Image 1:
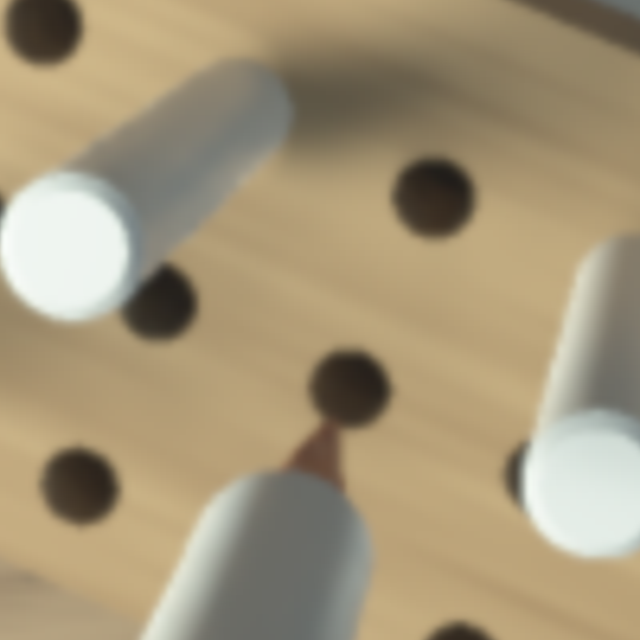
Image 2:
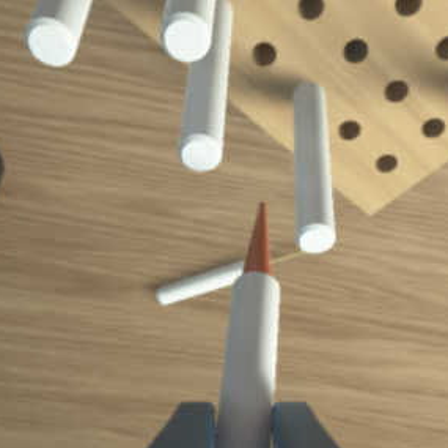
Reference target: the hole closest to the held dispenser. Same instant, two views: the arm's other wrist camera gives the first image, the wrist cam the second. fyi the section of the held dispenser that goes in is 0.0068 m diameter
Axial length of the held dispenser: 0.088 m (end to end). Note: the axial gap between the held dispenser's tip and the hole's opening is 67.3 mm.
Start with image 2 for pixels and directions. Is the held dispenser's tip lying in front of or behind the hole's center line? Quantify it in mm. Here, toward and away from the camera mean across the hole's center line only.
3 mm in front
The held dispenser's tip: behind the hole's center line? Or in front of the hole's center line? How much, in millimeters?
3 mm in front
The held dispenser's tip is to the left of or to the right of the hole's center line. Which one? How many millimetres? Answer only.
0 mm
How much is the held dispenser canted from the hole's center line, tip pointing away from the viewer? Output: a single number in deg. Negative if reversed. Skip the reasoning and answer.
+1
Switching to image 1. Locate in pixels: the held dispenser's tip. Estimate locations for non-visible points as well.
[330, 429]
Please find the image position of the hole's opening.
[434, 198]
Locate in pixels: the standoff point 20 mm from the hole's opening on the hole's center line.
[407, 241]
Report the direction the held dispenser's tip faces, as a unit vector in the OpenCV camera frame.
[0.14, -0.18, 0.97]
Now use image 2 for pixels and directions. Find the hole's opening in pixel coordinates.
[264, 54]
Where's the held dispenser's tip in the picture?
[262, 203]
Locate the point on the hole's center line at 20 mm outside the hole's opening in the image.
[263, 94]
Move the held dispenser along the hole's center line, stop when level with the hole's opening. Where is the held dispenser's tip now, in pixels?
[265, 44]
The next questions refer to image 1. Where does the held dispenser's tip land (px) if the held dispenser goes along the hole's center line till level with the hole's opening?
[440, 231]
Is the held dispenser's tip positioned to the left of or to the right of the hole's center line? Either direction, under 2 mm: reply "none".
none
